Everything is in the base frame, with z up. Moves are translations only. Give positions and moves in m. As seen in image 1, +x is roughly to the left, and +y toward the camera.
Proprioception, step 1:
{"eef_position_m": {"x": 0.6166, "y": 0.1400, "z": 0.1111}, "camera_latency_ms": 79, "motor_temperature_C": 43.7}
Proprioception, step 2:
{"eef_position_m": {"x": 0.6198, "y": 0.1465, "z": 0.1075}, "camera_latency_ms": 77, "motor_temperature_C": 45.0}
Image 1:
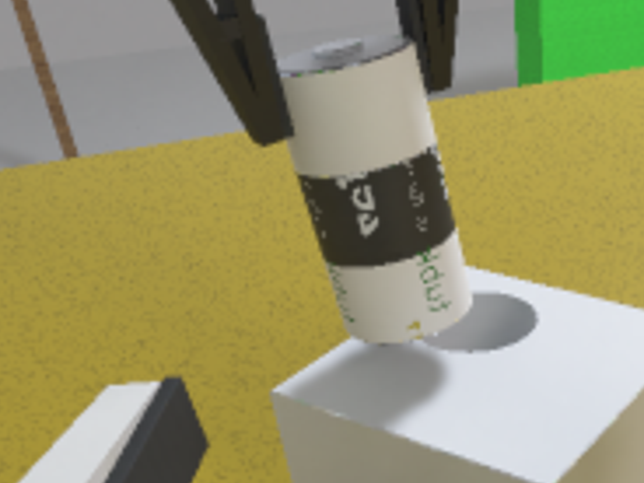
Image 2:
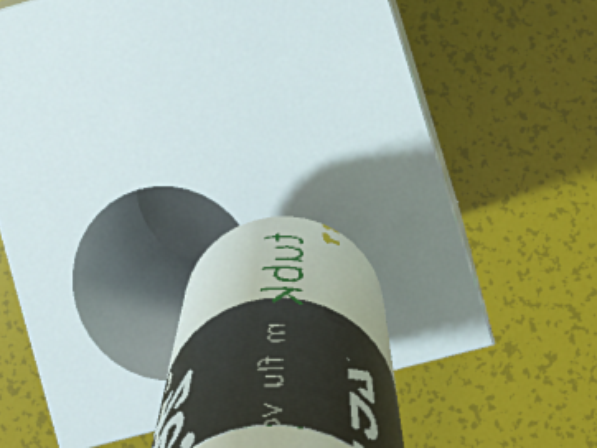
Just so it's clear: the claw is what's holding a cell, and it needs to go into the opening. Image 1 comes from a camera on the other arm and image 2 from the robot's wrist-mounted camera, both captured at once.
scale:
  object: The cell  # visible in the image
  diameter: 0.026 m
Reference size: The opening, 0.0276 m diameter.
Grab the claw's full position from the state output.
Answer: {"x": 0.6198, "y": 0.1465, "z": 0.1075}

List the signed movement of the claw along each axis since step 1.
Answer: {"x": 0.0032, "y": 0.0065, "z": -0.0036}

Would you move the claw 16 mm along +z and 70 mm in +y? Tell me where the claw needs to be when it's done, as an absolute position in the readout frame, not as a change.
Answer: {"x": 0.6198, "y": 0.2165, "z": 0.1235}
